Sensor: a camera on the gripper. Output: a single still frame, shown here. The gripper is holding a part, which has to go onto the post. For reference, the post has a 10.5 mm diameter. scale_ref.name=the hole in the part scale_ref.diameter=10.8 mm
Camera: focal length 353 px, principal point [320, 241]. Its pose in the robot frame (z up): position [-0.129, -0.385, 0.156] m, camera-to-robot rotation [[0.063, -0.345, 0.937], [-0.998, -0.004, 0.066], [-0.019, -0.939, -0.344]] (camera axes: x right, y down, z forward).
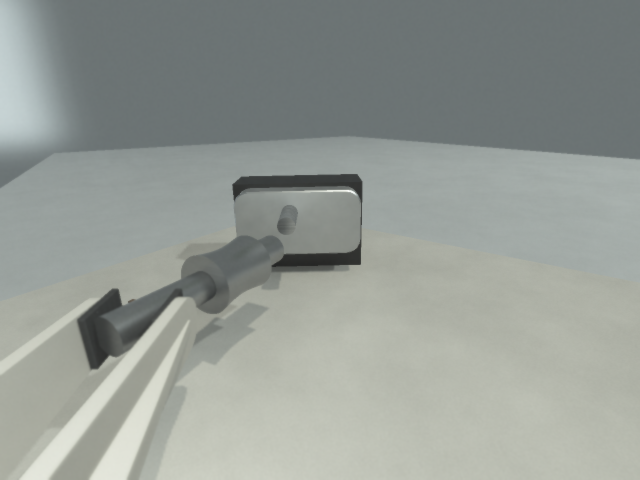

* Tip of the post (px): [286, 226]
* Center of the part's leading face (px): [272, 248]
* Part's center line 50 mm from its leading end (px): [203, 285]
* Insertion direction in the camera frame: [-0.01, -0.34, 0.94]
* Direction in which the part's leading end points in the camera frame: [0.44, -0.28, 0.85]
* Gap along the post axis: 18 mm
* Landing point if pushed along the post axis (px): [276, 237]
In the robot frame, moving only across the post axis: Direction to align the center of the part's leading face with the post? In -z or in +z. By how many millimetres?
+z, 6 mm
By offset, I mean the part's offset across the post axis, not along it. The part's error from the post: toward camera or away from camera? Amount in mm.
Away from camera, 8 mm.
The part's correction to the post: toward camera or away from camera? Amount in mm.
Toward camera, 8 mm.
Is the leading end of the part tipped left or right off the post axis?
Right
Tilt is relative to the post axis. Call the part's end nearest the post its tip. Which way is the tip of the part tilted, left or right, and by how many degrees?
Right, 26 degrees
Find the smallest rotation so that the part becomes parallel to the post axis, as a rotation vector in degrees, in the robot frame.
[0, -2, 27]
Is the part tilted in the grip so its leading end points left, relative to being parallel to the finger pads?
No
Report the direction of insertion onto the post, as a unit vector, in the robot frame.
[1.00, 0.08, 0.00]
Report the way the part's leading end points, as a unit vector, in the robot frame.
[0.92, -0.38, -0.04]
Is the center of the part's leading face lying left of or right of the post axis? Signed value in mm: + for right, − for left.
-4
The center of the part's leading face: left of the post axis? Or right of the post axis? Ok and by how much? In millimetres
Left, 4 mm
